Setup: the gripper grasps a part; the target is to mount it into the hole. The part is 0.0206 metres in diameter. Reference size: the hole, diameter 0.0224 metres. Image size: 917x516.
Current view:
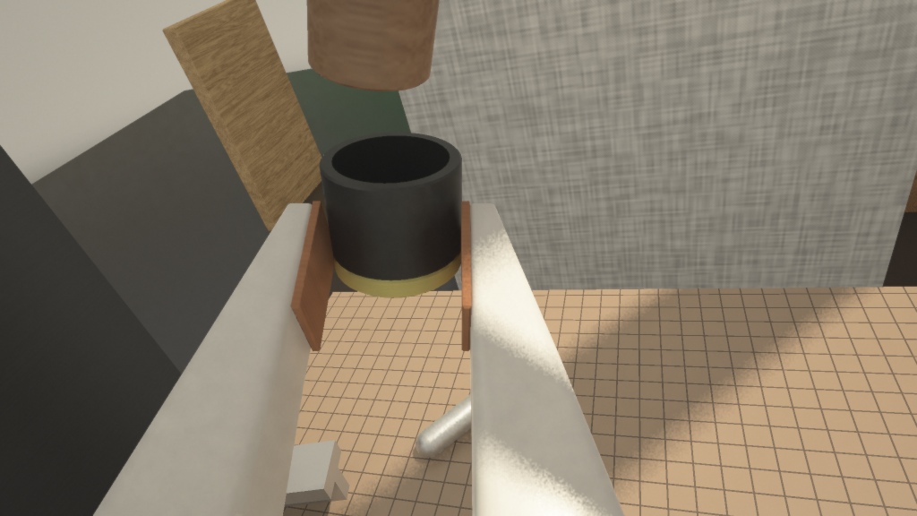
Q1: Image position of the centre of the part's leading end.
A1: (370, 67)

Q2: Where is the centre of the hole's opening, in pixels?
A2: (391, 157)

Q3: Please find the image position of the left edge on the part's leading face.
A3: (311, 62)

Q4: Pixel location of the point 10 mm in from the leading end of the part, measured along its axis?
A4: (373, 6)

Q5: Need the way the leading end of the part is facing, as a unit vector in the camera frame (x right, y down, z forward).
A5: [-0.15, 0.77, 0.62]

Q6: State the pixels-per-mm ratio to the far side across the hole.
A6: 2.1

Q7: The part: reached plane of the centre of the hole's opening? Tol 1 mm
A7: No

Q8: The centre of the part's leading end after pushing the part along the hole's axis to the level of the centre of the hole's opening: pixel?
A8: (378, 160)

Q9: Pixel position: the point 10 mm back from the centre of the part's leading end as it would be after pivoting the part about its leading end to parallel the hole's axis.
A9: (364, 4)

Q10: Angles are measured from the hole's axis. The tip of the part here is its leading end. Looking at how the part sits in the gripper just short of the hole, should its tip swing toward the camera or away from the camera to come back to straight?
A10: Its tip should swing 6° toward the camera.

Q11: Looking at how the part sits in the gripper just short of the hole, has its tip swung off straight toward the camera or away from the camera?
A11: Its tip has swung 6° away from the camera.

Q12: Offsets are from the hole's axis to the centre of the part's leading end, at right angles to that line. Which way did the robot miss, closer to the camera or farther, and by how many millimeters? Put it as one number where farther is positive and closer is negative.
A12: -1.0 mm

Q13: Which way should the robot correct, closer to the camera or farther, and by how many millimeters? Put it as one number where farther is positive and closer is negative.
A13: +1.0 mm

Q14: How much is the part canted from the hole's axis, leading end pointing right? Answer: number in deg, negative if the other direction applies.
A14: -8

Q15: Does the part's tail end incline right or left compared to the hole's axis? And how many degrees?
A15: Right, 8 deg

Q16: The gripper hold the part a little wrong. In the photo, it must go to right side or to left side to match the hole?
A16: Right side

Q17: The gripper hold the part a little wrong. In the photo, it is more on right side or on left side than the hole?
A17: Left side
